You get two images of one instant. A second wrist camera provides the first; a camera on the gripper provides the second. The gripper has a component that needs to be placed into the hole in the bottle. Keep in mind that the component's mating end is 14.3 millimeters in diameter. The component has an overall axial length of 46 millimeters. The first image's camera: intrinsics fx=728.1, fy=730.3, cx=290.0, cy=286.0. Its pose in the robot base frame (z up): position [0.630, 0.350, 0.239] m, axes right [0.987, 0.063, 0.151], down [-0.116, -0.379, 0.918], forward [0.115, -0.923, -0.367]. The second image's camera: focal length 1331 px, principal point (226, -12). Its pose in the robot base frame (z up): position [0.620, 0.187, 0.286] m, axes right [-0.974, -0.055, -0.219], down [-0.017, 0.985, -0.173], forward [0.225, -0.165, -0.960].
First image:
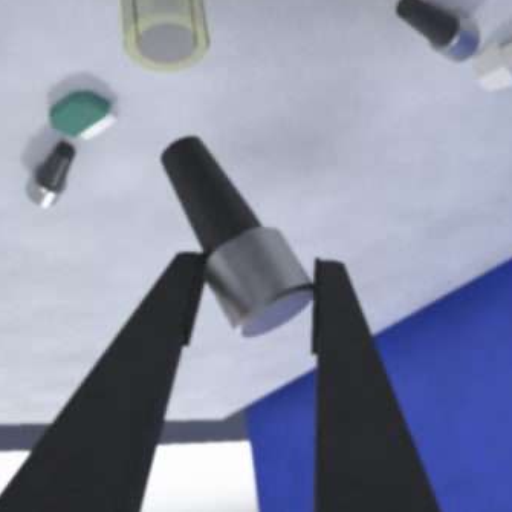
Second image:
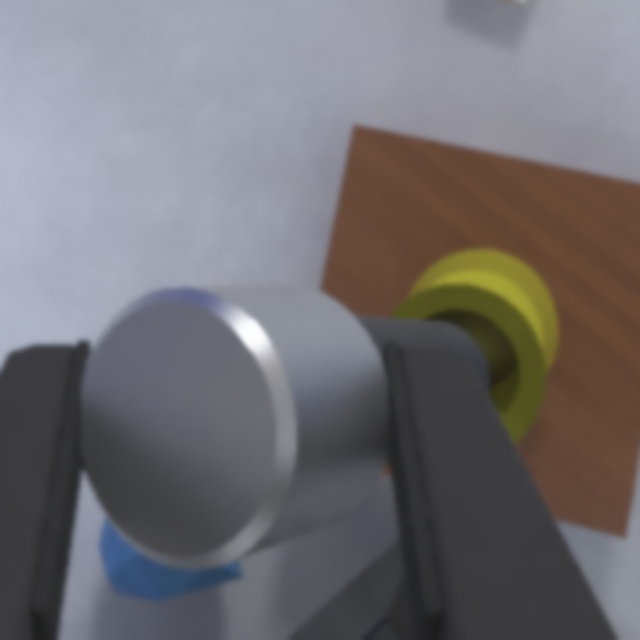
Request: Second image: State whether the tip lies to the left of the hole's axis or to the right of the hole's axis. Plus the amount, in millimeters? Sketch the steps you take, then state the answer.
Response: Tip at (439, 377), hole at (458, 370)
Gap along the axis ≈ 29.9 mm
Pushed straight in, it lands at (455, 351)
Its miss has a component of 3.2 px left
Scale that way ≈ 8.2 px/mm
Offset = 3.2 / 8.2 = 0.4 mm
Answer: 0.4 mm left
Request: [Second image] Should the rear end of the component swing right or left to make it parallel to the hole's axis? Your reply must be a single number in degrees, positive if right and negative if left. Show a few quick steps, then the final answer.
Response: Tip at (439, 377)
30 mm back along its center line: (287, 405)
If it were straight, that would be at (415, 417)
The difference has a component of 130.4 px left
At about 12.12 px/mm, that's 130.4 / 12.12 = 10.8 mm
Its rear end leans asin(10.8 / 30) = 21° that way, so its tip points right
Answer: 21
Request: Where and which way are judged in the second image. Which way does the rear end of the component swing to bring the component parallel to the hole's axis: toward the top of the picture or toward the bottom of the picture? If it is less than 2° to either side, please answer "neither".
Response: neither
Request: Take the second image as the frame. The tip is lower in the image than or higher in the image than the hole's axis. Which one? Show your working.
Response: Tip at (439, 377), hole at (458, 370)
Gap along the axis ≈ 29.9 mm
Pushed straight in, it lands at (455, 351)
Its miss has a component of 19.0 px toward the top of the picture
Scale that way ≈ 8.37 px/mm
Offset = 19.0 / 8.37 = 2.3 mm
Answer: Higher
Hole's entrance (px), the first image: (167, 44)
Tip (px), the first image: (181, 151)
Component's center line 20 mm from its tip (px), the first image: (220, 218)
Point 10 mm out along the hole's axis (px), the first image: (170, 77)
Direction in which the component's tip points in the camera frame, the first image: [-0.49, -0.81, 0.31]
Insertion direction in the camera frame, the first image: [-0.15, -0.92, 0.37]
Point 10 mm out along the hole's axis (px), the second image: (454, 379)
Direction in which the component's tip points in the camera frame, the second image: [0.55, 0.16, 0.82]
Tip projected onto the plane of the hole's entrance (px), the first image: (170, 50)
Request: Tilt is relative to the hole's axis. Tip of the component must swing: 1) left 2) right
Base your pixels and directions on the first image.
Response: 2
